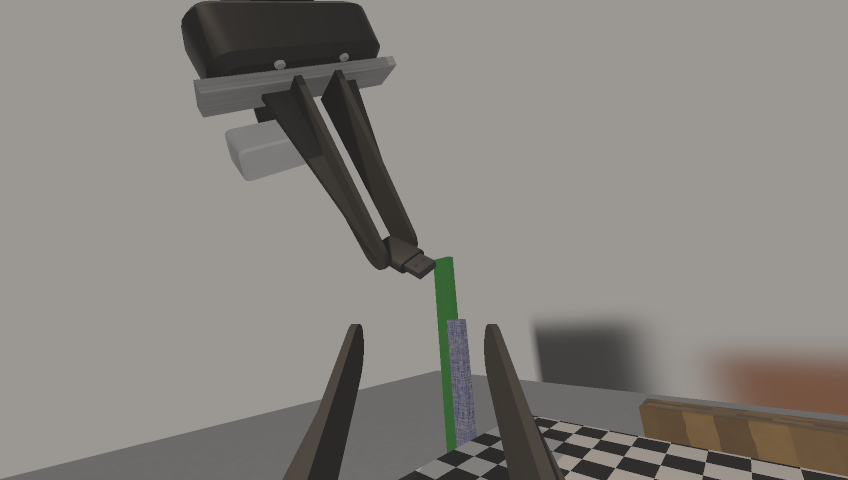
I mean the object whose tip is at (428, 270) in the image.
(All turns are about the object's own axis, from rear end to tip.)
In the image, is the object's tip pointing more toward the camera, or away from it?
Toward

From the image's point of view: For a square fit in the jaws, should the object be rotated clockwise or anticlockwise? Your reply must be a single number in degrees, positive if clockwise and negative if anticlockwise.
5.3
